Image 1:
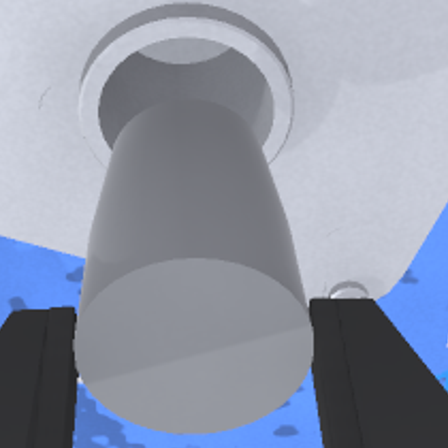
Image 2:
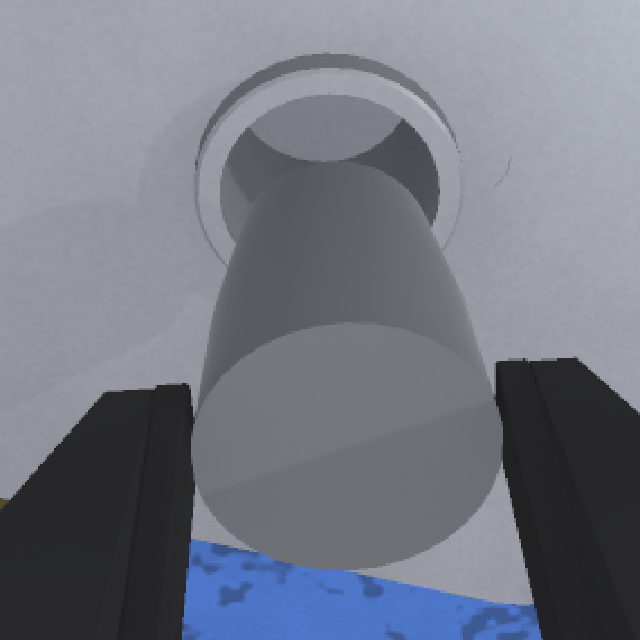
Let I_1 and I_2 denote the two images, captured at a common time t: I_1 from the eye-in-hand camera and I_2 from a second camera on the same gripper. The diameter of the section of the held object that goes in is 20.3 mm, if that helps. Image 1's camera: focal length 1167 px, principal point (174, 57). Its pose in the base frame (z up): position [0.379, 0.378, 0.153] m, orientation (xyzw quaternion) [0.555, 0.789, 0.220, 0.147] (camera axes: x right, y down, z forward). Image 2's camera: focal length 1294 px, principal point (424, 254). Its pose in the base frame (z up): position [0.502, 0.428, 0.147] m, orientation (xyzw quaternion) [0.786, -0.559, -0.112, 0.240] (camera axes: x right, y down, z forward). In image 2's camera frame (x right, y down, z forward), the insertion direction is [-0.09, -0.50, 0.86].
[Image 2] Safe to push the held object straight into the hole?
Yes. It's lined up and straight, so slide it straight in.

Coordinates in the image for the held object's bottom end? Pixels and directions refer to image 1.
(187, 162)

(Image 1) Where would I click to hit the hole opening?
(186, 113)

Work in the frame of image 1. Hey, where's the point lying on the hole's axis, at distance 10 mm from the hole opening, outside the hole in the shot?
(188, 163)

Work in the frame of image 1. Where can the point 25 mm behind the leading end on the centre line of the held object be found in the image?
(192, 322)

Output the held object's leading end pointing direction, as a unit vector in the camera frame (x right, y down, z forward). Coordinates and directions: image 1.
[-0.01, -0.51, 0.86]

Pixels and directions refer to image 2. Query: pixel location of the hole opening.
(330, 196)

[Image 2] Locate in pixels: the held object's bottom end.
(335, 247)

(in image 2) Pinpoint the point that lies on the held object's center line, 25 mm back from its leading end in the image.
(346, 421)

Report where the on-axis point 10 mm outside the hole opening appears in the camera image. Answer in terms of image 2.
(333, 249)

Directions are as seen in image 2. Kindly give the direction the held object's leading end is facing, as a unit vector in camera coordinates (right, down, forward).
[-0.09, -0.50, 0.86]

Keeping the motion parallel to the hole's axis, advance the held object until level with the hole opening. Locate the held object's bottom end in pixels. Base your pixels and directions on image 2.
(331, 195)

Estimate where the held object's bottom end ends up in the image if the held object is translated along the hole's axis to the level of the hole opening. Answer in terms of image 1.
(185, 114)
